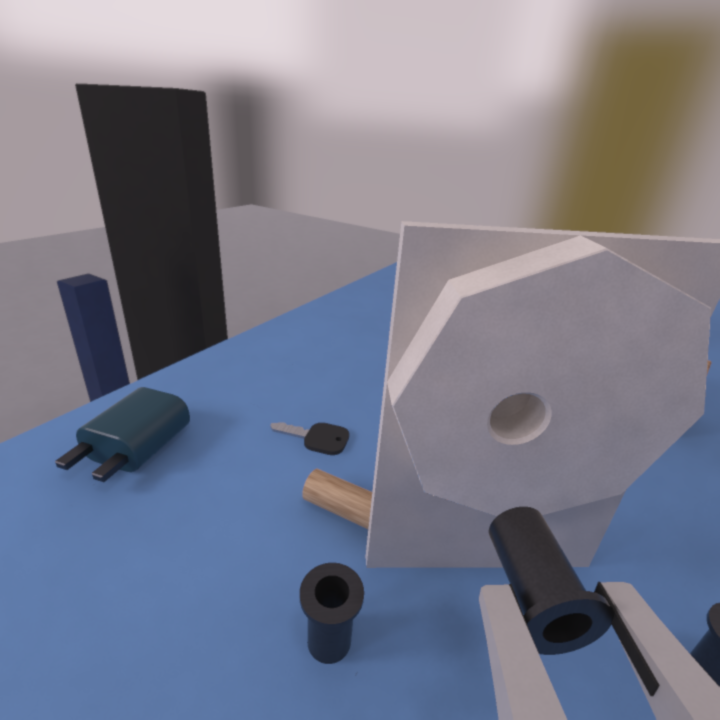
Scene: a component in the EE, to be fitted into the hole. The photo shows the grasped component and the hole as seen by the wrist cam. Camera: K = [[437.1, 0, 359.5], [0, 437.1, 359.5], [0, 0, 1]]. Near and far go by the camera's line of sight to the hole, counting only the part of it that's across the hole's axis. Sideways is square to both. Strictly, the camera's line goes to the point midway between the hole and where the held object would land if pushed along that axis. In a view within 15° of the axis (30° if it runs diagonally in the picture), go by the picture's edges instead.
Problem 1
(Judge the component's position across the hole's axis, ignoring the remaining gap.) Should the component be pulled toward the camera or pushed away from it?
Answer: pulled
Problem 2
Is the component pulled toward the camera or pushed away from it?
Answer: pushed
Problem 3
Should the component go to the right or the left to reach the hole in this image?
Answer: The right
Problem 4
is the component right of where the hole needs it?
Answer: no
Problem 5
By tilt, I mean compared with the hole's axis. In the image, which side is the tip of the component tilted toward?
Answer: Left
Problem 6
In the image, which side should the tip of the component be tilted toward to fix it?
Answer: Right
